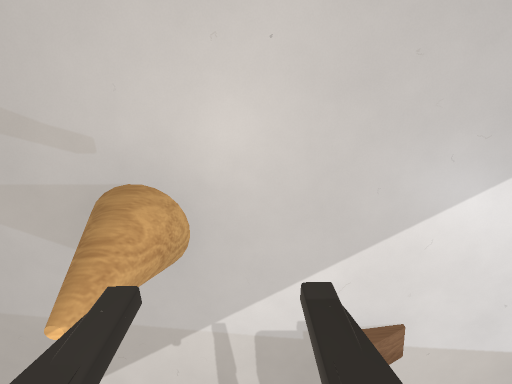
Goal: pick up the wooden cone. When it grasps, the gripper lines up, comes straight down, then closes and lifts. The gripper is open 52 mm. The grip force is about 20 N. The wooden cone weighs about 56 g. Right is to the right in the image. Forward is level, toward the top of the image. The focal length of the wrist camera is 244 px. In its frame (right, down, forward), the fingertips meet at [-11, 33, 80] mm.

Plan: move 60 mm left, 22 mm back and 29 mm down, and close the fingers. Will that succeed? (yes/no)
yes

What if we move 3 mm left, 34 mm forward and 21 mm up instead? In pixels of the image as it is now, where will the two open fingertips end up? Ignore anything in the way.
[53, 239] and [316, 235]

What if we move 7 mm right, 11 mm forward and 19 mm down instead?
[176, 234] and [310, 232]
